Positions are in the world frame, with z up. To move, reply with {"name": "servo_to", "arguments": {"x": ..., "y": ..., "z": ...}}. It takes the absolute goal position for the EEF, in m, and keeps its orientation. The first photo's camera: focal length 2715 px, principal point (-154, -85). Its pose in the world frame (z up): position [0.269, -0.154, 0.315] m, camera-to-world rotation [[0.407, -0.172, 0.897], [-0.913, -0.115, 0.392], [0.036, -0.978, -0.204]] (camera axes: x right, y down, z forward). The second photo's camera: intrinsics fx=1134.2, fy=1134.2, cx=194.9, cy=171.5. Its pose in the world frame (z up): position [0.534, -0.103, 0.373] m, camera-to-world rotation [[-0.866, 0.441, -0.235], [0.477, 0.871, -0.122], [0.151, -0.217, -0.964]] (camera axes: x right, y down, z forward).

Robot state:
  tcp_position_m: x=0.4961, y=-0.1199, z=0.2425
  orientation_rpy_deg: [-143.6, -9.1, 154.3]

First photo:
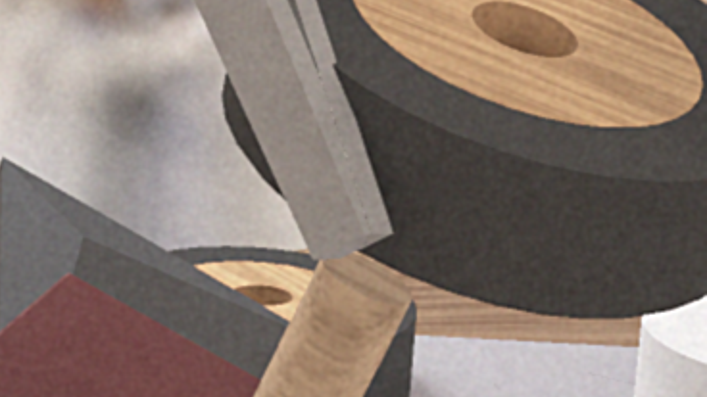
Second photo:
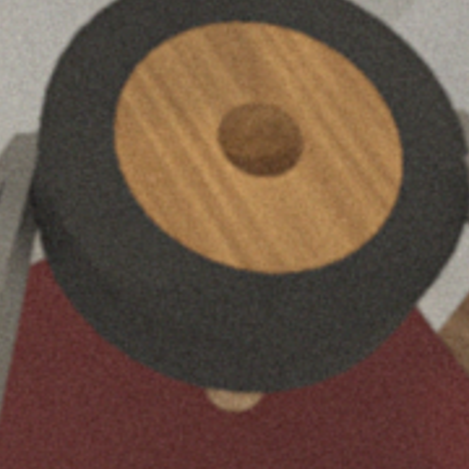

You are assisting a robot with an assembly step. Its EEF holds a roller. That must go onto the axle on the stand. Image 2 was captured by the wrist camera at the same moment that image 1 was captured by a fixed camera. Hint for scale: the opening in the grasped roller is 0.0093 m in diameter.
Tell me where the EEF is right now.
x=0.4961, y=-0.1199, z=0.2425
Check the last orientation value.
[-143.6, -9.1, 154.3]
